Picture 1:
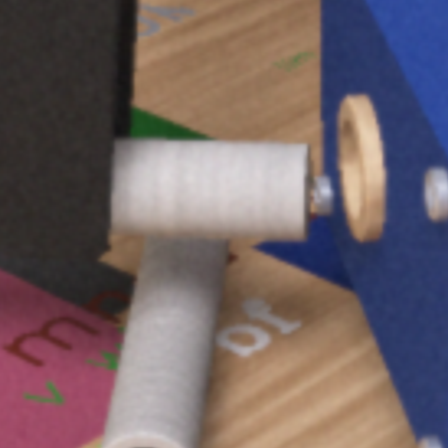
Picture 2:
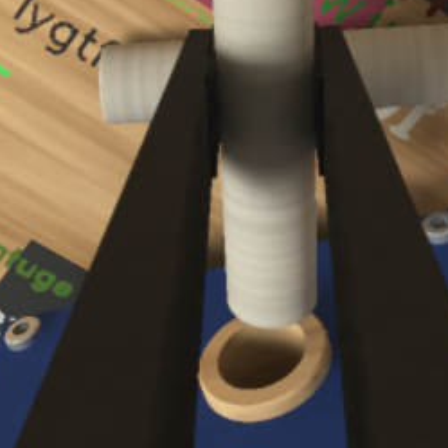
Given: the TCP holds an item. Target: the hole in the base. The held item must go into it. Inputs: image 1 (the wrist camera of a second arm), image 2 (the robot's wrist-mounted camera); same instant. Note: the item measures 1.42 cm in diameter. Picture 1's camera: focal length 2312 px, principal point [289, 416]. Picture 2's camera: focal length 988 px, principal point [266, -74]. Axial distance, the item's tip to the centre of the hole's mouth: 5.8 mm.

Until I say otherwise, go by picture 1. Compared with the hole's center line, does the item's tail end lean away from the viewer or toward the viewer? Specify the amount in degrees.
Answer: 13 degrees away

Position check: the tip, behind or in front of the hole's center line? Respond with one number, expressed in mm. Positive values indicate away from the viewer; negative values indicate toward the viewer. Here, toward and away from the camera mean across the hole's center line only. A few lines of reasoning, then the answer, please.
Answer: Picture 1: tip at [307, 192], hole at [351, 169]
Picture 2: tip at [272, 296], hole at [261, 352]
Let g be the gap along the axis, d the offset away from picture 1's camera, and s the offset downward in picture 1
s ≈ 2.7 mm
In picture 1 it looks 6.6 mm out along the axis: 0.98 g + 0.18 d = 6.6
In picture 2 it looks 4.6 mm across the axis (right is positive): 0.97 d - 0.22 s = 4.6
Solving: g = 5.8 mm, d = 5.4 mm
So: 5.4
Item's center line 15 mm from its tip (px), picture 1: [206, 189]
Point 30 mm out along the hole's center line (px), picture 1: [144, 189]
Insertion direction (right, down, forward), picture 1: [0.98, -0.11, 0.14]
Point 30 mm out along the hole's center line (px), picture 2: [202, 195]
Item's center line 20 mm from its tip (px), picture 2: [269, 188]
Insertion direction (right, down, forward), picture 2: [0.29, 0.90, 0.32]
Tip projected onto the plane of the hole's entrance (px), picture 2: [282, 324]
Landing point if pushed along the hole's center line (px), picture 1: [346, 188]

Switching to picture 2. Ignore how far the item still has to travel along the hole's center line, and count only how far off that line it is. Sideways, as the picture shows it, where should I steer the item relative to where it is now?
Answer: Further left

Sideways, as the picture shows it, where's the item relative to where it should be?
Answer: Too far right
